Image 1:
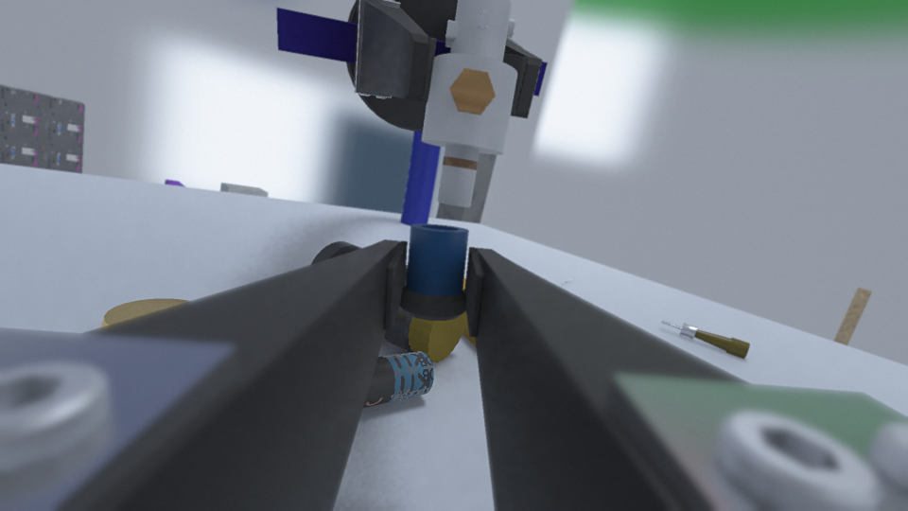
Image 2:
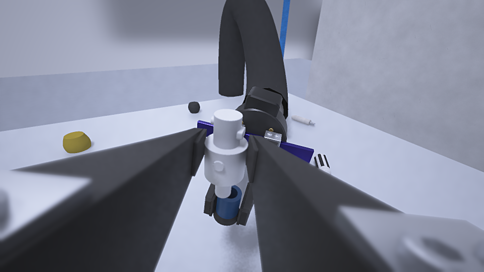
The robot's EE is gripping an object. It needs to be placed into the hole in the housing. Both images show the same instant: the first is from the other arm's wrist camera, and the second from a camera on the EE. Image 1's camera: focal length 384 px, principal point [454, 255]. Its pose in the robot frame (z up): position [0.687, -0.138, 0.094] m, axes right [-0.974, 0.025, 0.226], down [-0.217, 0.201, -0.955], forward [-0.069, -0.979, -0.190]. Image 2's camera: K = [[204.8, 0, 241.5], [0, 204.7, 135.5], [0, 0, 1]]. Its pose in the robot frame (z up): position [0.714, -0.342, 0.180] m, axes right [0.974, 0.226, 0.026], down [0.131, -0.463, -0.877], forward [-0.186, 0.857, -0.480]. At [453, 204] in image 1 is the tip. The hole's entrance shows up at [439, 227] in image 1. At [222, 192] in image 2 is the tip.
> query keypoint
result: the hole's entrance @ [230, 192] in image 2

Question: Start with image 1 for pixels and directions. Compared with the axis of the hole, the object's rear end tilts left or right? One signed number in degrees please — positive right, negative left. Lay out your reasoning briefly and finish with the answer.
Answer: Tip at [453, 204]
50 mm back along its center line: [482, 17]
If it were straight, that would be at [470, 17]
The difference has a component of 11.7 px right
At about 3.74 px/mm, that's 11.7 / 3.74 = 3.1 mm
Its rear end leans asin(3.1 / 50) = 4° that way, so its tip points left
So: 4
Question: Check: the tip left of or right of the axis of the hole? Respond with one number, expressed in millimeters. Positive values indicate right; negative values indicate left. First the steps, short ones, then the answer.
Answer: Tip at [453, 204], hole at [439, 227]
Gap along the axis ≈ 6.3 mm
Pushed straight in, it lands at [451, 225]
Its miss has a component of 11.6 px right
Scale that way ≈ 3.51 px/mm
Offset = 11.6 / 3.51 = 3.3 mm
So: 3.3
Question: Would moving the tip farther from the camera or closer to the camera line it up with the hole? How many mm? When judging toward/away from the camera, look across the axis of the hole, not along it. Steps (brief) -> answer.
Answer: Image 1: tip at [453, 204], hole at [439, 227]
Image 2: tip at [222, 192], hole at [230, 192]
Let g be the gap along the axis, d the offset away from image 1's camera, and s the offset to the right in image 1
s ≈ 3.3 mm
In image 1 it looks 7.1 mm out along the axis: 0.99 g + 0.11 d = 7.1
In image 2 it looks -0.7 mm out along the axis: 0.68 g - 0.72 d + 0.12 s = -0.7
Solving: g = 6.3 mm, d = 7.5 mm
So: 7.5 mm closer
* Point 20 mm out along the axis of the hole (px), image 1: [446, 152]
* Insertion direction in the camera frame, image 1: [-0.09, 0.98, 0.18]
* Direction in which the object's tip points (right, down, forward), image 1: [-0.16, 0.97, 0.20]
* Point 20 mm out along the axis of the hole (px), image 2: [234, 170]
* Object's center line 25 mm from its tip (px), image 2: [225, 160]
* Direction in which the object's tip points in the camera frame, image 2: [-0.10, 0.87, 0.49]
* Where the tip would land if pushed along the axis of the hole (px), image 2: [221, 199]
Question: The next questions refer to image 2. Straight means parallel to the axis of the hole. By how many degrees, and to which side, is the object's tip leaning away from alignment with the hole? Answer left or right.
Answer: 3 degrees, right
